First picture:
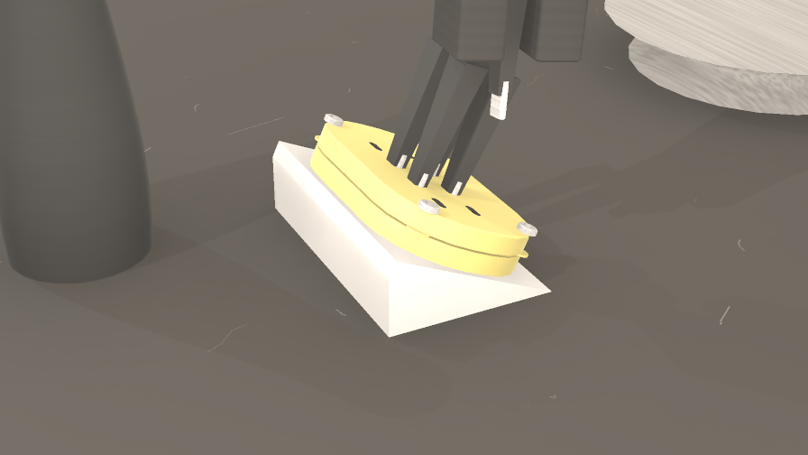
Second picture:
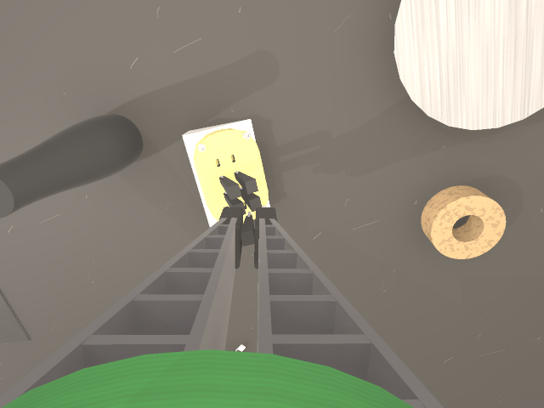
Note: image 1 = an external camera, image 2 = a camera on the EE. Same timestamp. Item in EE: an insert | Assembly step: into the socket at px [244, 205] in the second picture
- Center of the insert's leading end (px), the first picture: x=497, y=116
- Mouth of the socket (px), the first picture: x=473, y=210
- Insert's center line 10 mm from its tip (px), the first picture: x=502, y=68
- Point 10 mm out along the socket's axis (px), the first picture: x=492, y=167
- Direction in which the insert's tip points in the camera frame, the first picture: [-0.07, 0.93, 0.36]
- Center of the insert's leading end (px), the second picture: x=250, y=215
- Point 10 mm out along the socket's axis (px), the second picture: x=249, y=210
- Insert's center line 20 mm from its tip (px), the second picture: x=248, y=228
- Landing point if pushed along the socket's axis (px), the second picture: x=240, y=204
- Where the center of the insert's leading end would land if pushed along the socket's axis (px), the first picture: x=458, y=204
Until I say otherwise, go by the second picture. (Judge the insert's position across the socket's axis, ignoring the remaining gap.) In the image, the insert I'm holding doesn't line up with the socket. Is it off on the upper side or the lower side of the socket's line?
upper
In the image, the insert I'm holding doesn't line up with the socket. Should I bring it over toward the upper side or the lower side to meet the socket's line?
lower
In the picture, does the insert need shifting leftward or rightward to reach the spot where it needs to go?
It needs shifting rightward.
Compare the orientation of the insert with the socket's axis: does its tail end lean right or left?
Left
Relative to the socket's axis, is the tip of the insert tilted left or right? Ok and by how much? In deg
19° right
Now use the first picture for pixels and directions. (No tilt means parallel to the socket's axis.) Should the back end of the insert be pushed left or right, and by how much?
Right, 18°
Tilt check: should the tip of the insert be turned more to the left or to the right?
left
